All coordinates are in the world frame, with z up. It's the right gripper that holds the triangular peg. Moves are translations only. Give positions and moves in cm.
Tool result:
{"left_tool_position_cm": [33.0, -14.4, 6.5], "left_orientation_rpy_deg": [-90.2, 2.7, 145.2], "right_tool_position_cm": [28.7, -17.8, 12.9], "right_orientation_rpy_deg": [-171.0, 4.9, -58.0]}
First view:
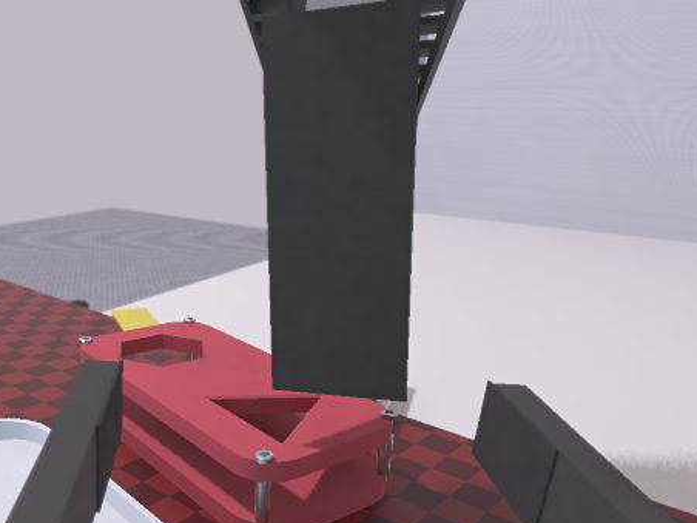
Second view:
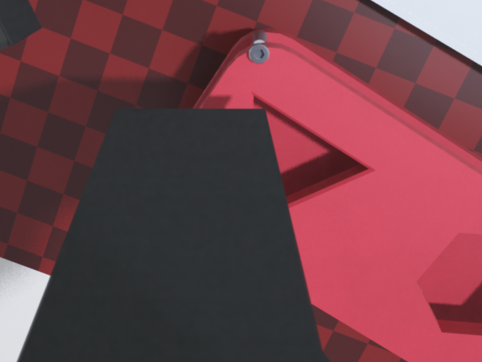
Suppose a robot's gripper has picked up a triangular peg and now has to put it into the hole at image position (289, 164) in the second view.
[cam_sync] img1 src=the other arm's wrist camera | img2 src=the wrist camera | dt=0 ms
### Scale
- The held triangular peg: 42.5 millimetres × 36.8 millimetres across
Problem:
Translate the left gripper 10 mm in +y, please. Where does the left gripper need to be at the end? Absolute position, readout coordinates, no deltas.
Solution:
[33.0, -13.4, 6.5]
